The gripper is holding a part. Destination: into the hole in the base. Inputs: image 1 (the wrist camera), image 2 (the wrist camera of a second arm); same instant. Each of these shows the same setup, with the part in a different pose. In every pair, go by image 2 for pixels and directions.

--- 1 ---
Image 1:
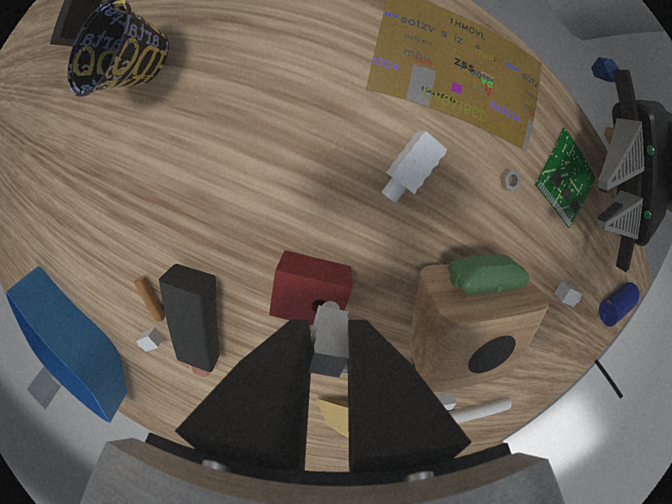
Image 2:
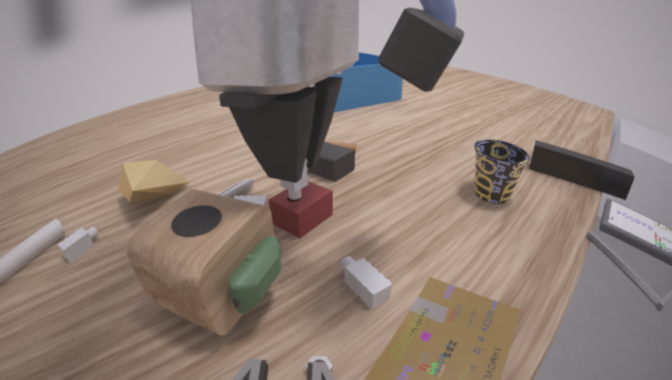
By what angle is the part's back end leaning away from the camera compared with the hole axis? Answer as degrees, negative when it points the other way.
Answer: 0
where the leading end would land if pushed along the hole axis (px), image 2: (295, 203)

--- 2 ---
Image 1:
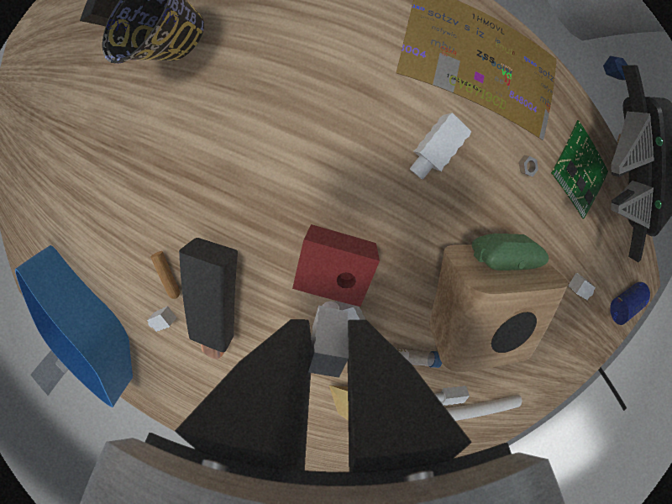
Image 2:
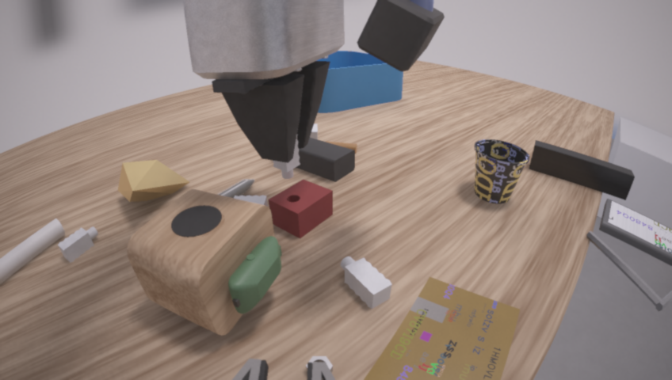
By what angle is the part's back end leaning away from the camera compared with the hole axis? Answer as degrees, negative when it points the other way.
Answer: -2
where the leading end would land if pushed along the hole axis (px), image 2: (289, 191)
